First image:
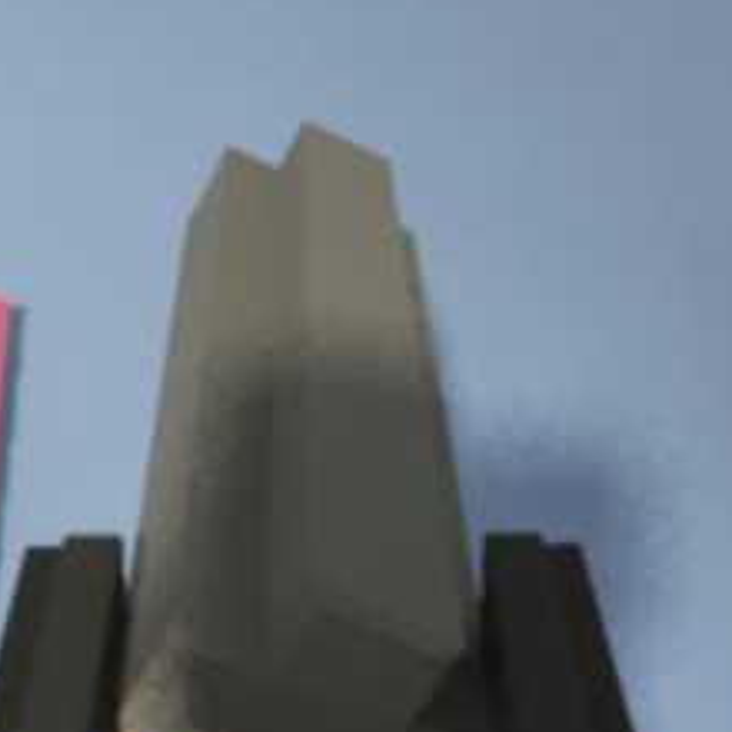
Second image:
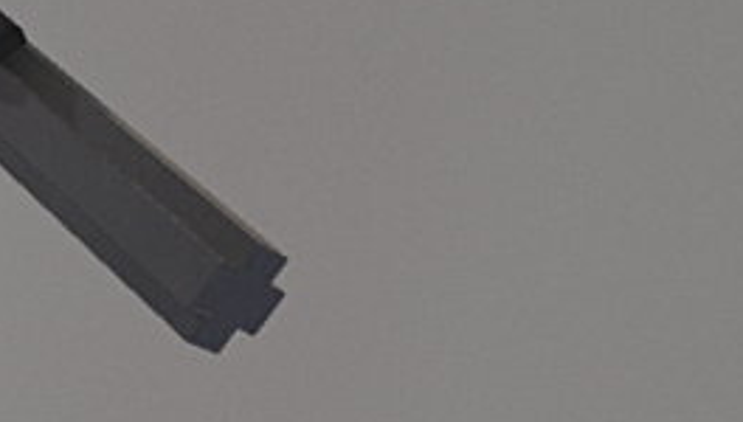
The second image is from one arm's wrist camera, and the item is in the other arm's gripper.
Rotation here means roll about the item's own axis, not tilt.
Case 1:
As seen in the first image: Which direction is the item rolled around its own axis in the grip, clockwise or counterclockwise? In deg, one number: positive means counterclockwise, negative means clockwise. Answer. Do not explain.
-27
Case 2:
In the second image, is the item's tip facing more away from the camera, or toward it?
toward
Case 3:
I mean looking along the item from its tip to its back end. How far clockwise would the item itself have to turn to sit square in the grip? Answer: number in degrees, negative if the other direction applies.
27
